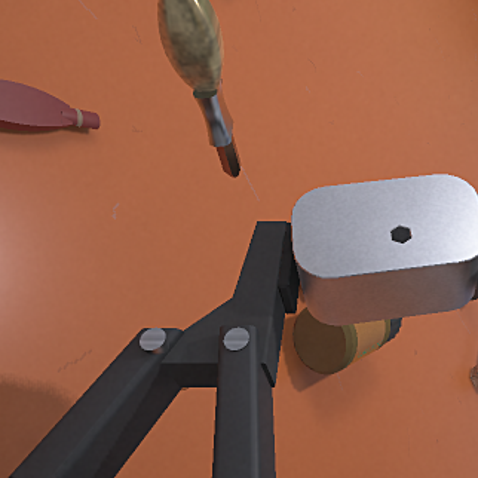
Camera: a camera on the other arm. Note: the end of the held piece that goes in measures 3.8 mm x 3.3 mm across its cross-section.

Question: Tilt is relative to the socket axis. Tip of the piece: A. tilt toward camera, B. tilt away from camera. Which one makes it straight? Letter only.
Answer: B

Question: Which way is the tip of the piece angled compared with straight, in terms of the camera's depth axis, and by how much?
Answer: Toward the camera, 4.3°

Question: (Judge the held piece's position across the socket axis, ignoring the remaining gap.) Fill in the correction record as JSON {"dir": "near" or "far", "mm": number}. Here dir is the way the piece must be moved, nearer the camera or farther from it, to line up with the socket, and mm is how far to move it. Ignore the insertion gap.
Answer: {"dir": "near", "mm": 17}

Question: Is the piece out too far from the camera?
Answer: Yes

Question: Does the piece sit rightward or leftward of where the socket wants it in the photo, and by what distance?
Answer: Leftward, 31 mm

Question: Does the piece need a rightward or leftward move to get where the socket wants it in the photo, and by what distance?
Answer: Rightward, 31 mm
